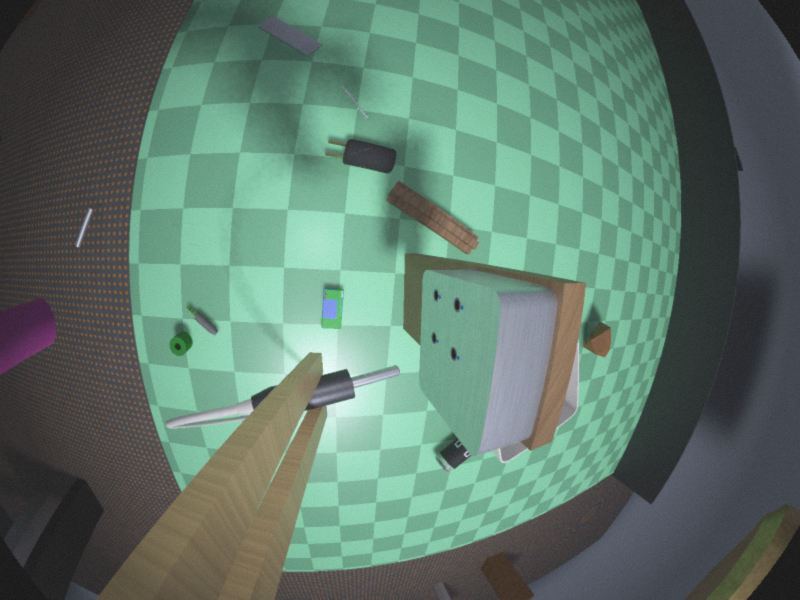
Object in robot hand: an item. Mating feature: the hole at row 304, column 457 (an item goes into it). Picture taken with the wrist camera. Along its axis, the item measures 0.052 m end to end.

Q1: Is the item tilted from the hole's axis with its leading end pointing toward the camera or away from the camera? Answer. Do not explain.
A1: away
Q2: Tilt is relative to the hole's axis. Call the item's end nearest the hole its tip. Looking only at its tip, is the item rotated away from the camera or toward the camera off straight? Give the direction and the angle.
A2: Away from the camera, 4°
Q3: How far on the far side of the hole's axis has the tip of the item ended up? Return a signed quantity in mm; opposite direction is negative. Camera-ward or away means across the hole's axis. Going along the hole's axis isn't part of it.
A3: -12.9
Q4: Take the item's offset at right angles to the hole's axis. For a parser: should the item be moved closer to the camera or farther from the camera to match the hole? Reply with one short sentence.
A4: It should be moved farther from the camera.
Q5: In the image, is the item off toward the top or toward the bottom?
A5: Bottom
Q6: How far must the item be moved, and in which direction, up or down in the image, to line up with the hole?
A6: 23.6 mm up
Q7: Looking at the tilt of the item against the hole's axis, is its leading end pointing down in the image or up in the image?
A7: up
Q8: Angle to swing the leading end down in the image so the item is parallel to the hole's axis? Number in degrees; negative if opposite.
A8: 9
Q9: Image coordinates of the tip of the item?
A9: [398, 369]
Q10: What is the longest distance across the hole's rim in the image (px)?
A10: 11
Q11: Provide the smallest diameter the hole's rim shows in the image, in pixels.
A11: 5
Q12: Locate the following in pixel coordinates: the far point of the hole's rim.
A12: [454, 305]
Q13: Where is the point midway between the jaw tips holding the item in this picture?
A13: [319, 383]
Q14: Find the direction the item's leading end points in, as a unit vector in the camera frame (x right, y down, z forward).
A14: [0.91, -0.19, 0.36]
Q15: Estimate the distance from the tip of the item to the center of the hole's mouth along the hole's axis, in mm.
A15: 32.6
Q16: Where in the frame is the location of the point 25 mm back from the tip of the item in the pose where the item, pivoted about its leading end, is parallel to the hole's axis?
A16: [328, 376]
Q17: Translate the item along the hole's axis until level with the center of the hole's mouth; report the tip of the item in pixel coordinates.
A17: [477, 359]
